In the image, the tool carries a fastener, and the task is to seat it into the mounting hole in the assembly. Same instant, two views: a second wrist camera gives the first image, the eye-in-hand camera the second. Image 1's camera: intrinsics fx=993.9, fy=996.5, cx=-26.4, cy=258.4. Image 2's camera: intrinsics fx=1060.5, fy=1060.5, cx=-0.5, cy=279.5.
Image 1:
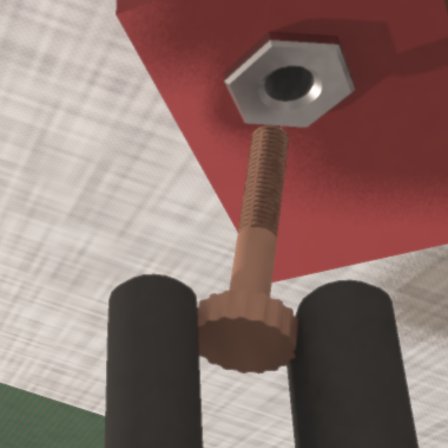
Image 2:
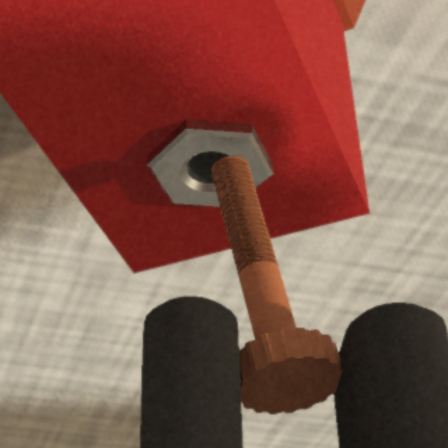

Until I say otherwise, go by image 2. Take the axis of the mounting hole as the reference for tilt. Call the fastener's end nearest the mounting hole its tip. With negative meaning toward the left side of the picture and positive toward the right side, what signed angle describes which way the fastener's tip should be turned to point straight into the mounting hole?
+10°
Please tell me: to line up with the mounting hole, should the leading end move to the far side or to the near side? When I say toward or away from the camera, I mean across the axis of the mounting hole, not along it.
Far side
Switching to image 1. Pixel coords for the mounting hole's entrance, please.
(289, 88)
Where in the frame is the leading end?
(270, 137)
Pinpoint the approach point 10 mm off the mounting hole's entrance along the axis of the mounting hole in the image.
(298, 157)
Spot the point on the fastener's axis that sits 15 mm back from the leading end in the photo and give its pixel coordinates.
(255, 246)
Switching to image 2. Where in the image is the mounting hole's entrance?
(210, 172)
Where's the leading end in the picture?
(229, 168)
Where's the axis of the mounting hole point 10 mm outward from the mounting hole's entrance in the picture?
(211, 243)
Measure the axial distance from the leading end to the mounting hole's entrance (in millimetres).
3.2
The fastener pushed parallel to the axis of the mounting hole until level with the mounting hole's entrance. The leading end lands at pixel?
(228, 145)
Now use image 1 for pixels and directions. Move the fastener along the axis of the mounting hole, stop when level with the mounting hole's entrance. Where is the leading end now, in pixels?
(268, 116)
